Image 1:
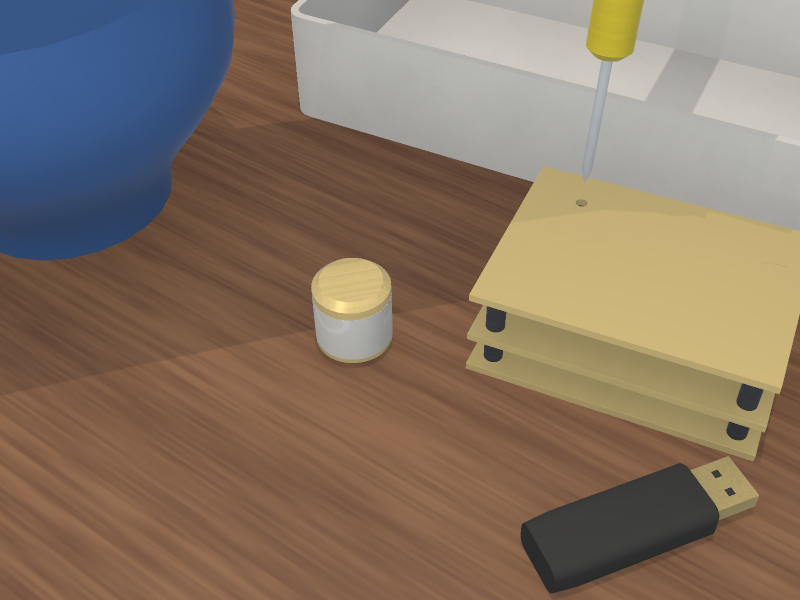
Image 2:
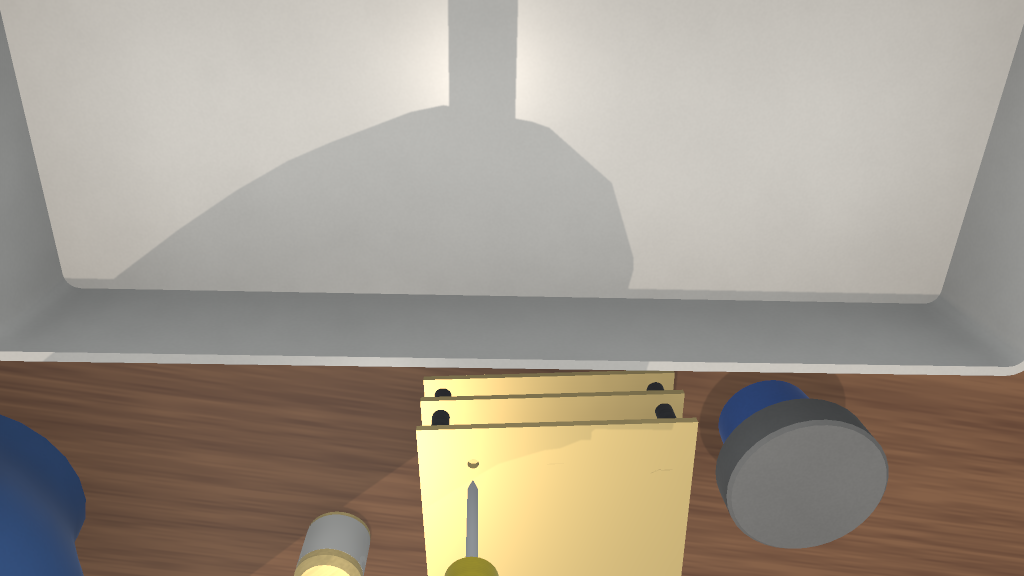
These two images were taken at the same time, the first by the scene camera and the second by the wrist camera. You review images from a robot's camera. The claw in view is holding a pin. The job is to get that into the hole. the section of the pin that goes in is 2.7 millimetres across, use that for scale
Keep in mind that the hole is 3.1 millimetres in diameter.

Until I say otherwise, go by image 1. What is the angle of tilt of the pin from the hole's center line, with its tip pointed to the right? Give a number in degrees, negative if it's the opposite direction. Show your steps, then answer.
Tip at (584, 182)
30 mm back along its center line: (604, 76)
If it were straight, that would be at (598, 83)
The difference has a component of 4.7 px to the right
At about 4.17 px/mm, that's 4.7 / 4.17 = 1.1 mm
Its back end leans asin(1.1 / 30) = 2° that way, so its tip points to the left
Final answer: -2
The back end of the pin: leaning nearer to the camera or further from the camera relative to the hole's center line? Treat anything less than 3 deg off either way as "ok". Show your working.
If it were straight, the pin would be seen about 52° from end-on
It's seen about 60° from end-on
Its back end leans 60 - 52 = 8° further from the camera, so its tip points nearer to the camera
Final answer: Further
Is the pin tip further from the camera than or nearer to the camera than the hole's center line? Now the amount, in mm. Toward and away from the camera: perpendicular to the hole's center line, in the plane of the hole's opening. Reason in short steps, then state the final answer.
Image 1: tip at (584, 182), hole at (581, 202)
Image 2: tip at (472, 481), hole at (473, 463)
Let g be the gap along the axis, d the offset away from image 1's camera, and s the offset to the right in image 1
s ≈ 0.0 mm
In image 1 it looks 5.5 mm out along the axis: 0.78 g + 0.62 d = 5.5
In image 2 it looks 4.4 mm out along the axis: 0.62 g - 0.76 d - 0.2 s = 4.4
Solving: g = 7.1 mm, d = 0.0 mm
Final answer: 0.0 mm
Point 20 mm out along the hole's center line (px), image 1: (590, 141)
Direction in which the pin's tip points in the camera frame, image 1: [-0.05, 0.79, 0.62]
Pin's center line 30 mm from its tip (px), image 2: (471, 556)
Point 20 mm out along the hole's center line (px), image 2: (472, 516)
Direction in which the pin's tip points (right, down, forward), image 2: [-0.03, -0.28, 0.96]
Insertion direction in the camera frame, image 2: [-0.02, -0.40, 0.92]
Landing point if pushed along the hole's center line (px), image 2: (473, 463)
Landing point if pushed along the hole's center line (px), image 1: (581, 202)
